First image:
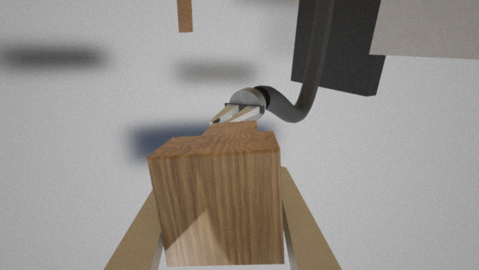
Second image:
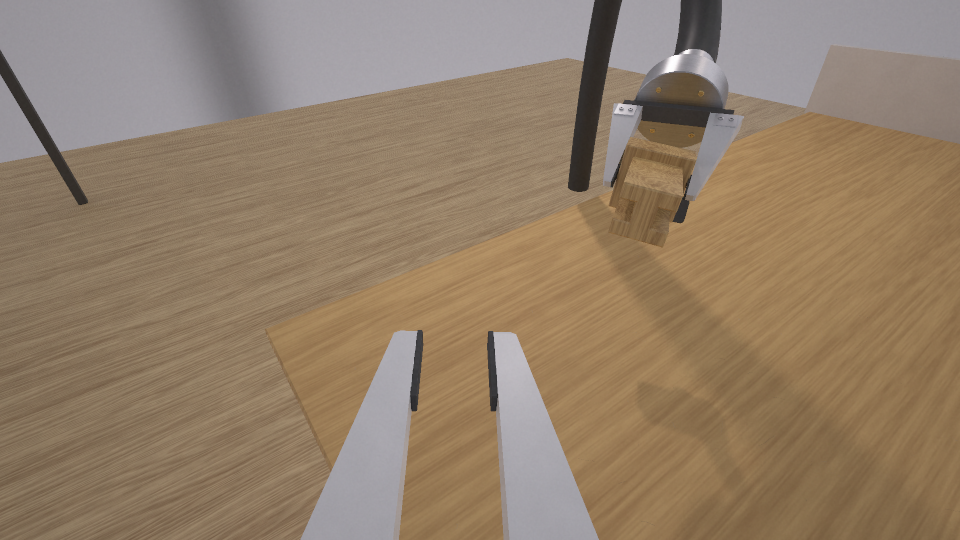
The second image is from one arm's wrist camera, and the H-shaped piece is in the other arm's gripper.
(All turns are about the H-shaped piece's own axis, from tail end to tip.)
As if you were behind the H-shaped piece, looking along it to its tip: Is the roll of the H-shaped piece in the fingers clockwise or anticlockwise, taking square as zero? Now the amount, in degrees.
6.5° anticlockwise
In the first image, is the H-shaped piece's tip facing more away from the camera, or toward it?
Away
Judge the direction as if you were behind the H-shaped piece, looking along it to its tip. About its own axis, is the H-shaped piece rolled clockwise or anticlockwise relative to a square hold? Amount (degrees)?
6.5° anticlockwise
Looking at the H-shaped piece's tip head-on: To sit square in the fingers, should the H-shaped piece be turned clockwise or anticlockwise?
Anticlockwise
